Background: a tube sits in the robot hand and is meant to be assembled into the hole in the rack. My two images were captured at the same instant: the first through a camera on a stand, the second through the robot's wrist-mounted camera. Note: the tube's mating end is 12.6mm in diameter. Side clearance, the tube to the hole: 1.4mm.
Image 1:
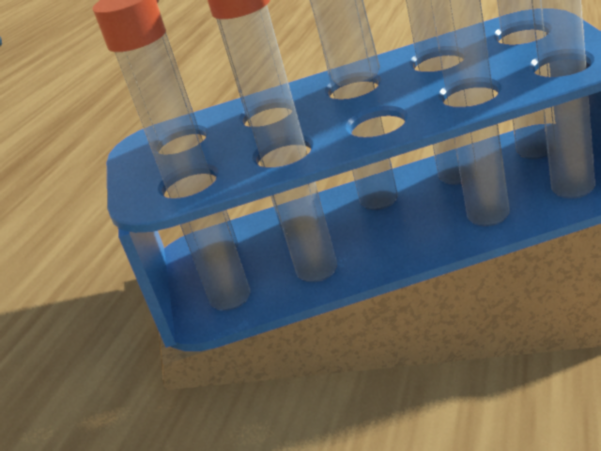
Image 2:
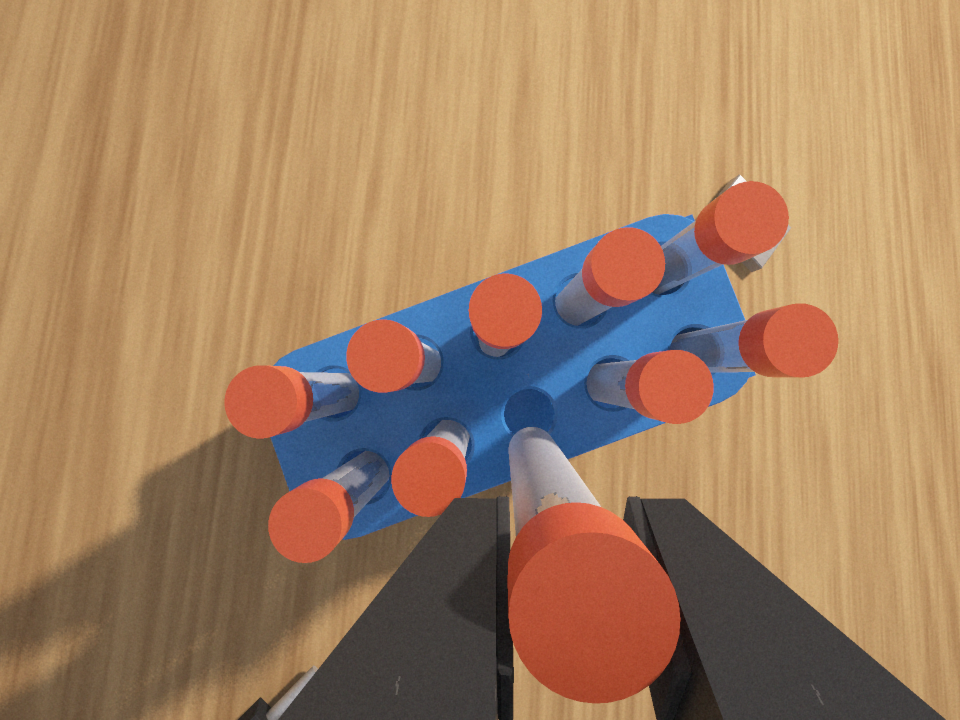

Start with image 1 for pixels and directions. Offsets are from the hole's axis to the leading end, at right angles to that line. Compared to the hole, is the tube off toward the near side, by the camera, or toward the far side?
Toward the near side, 7.8 mm.

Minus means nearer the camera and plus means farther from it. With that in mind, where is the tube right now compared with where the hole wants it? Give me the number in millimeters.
-7.8 mm

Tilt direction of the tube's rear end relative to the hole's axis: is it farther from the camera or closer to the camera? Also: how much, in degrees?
1° closer
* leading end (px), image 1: [356, 75]
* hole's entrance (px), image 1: [376, 120]
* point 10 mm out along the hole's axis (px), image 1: [369, 88]
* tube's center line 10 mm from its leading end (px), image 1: [347, 39]
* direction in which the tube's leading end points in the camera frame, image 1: [0.27, 0.80, 0.53]
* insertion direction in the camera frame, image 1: [0.24, 0.81, 0.53]
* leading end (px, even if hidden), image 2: [531, 449]
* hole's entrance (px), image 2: [529, 414]
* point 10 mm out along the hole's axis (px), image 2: [532, 417]
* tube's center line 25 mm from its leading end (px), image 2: [538, 468]
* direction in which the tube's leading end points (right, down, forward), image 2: [0.05, 0.02, 1.00]
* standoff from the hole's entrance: 17.8 mm
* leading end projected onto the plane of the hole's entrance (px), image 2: [526, 441]
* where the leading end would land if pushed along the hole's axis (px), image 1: [370, 136]
